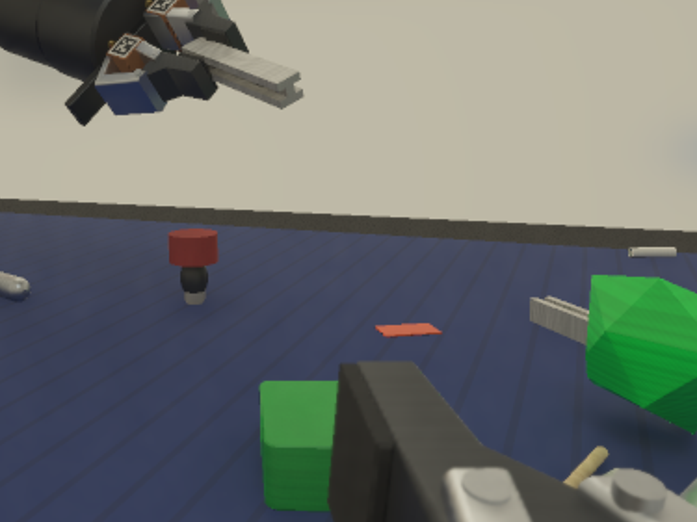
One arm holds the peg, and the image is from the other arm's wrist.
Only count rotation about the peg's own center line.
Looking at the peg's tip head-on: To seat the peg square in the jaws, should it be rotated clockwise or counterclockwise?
counterclockwise
